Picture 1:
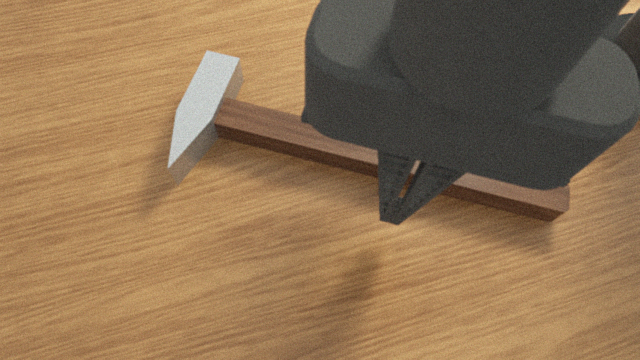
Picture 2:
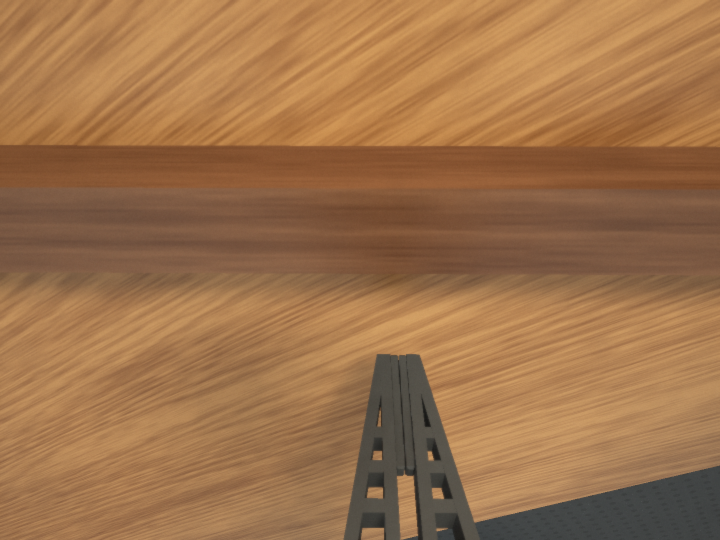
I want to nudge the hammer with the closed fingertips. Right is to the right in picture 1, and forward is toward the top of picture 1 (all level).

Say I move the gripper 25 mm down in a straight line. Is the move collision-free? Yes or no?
No
